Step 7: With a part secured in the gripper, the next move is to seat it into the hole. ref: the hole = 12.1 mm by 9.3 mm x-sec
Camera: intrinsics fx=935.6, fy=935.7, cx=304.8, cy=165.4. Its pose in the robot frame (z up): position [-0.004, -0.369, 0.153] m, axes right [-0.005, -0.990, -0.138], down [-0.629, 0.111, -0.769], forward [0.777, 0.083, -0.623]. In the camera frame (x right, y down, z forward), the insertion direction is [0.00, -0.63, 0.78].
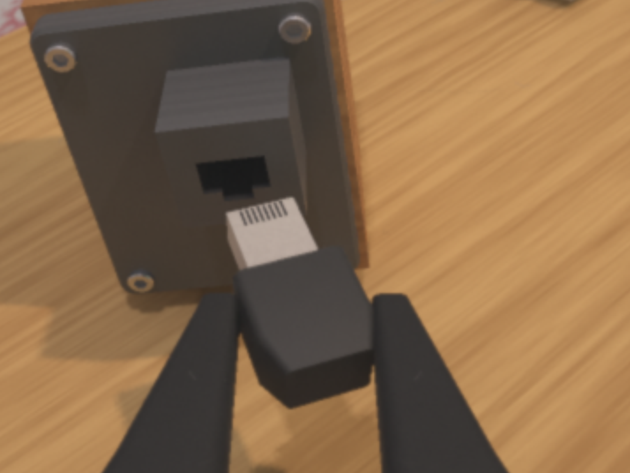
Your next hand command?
Swing the part's rear end 19° left and 2° to the near side, pivoting on its tip. Turn it 8° counterclockwise, as seen from its rear end. Move the part 5.0 mm left and 2.7 mm to the near side. Then slide it straight in.
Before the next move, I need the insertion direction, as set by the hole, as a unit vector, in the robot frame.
[1.00, 0.00, 0.00]
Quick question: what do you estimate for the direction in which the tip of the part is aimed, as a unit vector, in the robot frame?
[0.94, 0.31, 0.11]
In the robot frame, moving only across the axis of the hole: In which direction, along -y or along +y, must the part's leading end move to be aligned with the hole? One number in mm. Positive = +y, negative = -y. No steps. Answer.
+4.3
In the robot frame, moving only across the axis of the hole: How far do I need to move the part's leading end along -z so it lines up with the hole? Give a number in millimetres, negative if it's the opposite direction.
-3.8
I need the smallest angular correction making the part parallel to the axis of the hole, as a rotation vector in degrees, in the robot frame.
[0, 7, -18]
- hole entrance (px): [233, 175]
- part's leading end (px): [259, 217]
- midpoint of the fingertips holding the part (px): [305, 310]
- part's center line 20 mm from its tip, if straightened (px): [255, 305]
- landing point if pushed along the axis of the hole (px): [261, 188]
